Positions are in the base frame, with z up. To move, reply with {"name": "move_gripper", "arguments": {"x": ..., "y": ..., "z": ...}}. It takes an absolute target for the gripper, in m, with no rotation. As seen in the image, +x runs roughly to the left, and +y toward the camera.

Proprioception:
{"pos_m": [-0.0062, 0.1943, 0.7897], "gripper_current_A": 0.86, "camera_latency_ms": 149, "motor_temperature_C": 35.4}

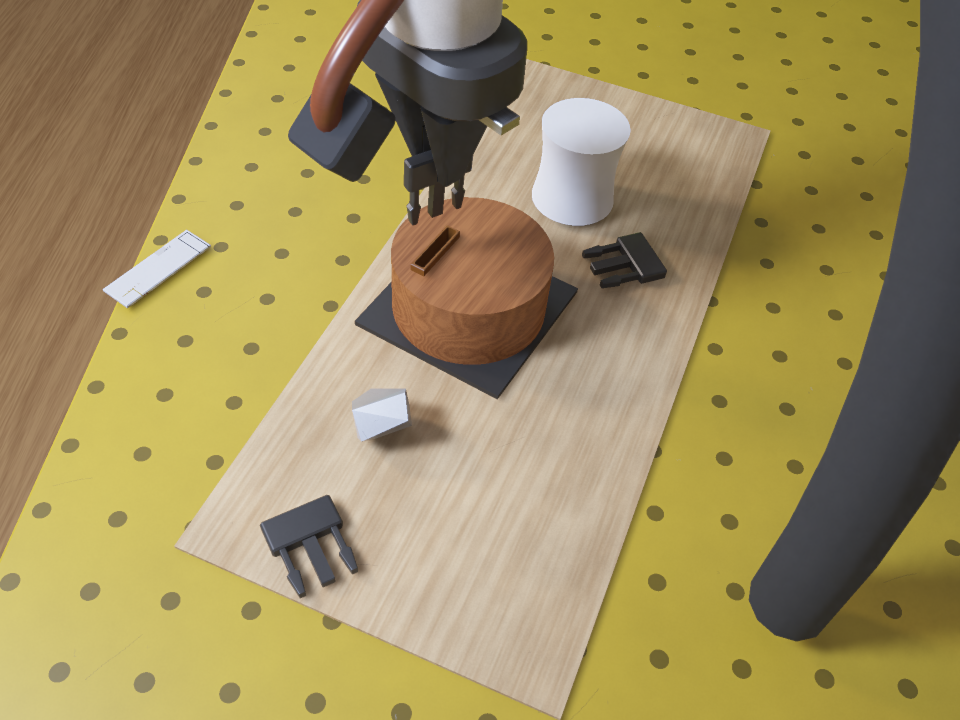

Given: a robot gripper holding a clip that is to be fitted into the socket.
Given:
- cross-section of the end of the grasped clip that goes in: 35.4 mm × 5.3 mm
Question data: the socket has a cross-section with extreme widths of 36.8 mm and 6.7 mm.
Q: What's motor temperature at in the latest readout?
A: 35.4 C
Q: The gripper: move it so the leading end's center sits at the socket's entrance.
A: {"name": "move_gripper", "arguments": {"x": -0.0074, "y": 0.1923, "z": 0.7613}}
